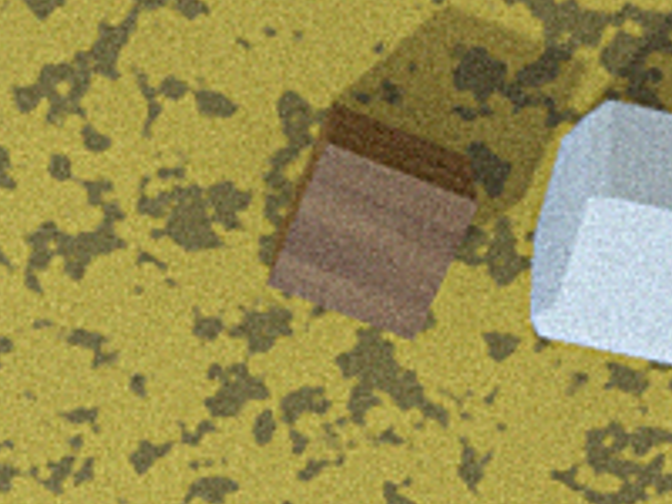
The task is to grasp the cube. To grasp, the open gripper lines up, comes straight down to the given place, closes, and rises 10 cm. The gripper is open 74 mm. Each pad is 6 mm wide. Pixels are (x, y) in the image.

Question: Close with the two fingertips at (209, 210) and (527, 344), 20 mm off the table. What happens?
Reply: It's held firmly, and lifts cleanly.
